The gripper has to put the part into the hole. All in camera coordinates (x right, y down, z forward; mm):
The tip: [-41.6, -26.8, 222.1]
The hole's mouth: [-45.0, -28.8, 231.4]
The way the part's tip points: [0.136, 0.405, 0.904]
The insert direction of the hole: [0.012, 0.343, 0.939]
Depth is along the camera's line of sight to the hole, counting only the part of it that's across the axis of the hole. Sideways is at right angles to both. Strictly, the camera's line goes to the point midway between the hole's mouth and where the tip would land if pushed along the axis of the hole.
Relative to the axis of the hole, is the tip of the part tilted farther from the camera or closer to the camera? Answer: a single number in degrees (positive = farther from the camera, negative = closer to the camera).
-7
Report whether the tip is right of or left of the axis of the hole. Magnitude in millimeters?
right, 1 mm
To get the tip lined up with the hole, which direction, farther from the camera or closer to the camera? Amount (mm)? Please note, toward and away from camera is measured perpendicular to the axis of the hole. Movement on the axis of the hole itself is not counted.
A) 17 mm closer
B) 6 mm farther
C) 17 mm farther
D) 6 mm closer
B
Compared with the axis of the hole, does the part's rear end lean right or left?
left
